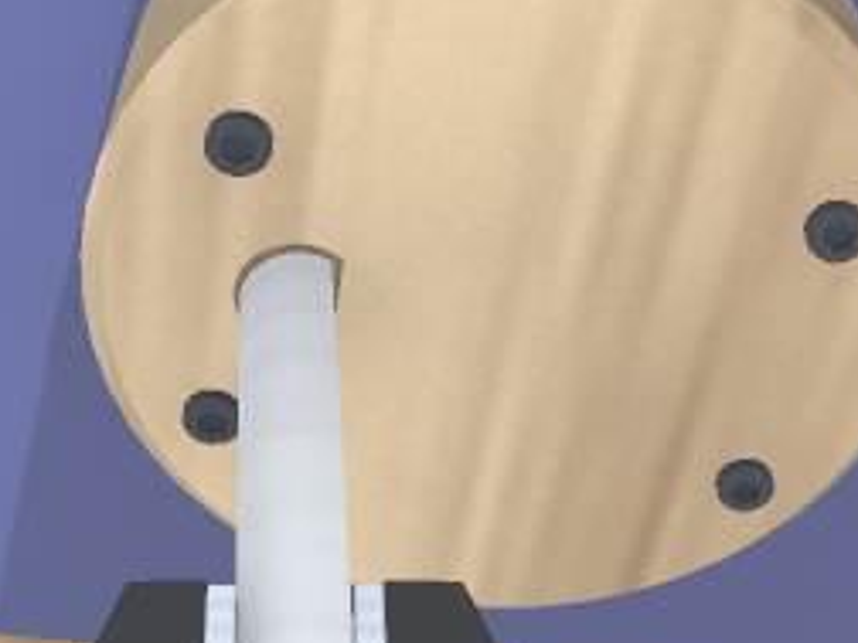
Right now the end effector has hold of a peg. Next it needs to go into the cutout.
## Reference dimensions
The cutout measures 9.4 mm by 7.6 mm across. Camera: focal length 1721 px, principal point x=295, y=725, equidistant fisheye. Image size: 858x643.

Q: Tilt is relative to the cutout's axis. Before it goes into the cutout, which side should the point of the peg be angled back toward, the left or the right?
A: It should be angled back toward the right.
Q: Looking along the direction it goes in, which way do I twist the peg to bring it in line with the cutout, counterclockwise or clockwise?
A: Twist it 6° clockwise.
